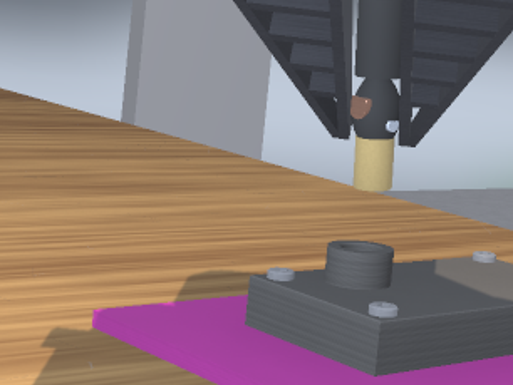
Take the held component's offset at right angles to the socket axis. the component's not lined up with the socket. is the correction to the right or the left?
to the left

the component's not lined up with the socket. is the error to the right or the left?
to the right

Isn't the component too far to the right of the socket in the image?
Yes

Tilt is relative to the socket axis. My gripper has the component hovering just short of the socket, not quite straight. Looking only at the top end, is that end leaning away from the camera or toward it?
Toward the camera.

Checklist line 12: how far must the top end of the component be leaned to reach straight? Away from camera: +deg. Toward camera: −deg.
4°

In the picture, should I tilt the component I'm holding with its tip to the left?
Yes

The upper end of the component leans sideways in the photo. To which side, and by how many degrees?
Left, 3°
